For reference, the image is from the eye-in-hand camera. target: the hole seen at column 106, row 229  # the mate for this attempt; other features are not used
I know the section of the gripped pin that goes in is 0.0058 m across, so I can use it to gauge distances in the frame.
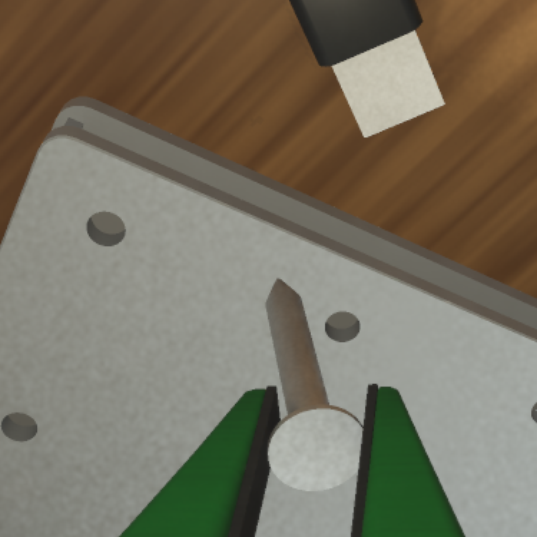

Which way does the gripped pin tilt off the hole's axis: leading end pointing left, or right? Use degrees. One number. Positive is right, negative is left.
-7
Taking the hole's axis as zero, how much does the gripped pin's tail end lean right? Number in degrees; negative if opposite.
7
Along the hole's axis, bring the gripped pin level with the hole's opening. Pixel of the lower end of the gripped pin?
(280, 215)
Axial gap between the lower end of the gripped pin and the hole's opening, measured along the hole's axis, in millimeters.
27 mm
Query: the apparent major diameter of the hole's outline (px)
40 px
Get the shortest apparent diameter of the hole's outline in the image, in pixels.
34 px
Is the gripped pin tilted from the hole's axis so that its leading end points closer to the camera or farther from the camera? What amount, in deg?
farther, 2°
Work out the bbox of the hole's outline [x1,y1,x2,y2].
[86, 211, 125, 246]
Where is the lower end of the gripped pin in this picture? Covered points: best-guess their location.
(278, 280)
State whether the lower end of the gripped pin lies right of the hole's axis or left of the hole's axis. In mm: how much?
right, 30 mm
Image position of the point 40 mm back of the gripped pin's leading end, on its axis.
(308, 410)
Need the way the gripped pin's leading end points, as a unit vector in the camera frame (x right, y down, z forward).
[-0.23, -0.49, 0.84]
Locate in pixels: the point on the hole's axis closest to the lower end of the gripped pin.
(81, 296)
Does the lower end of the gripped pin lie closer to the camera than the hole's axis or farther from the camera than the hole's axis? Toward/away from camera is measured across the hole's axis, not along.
closer
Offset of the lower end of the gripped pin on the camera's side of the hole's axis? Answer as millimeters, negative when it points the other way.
10
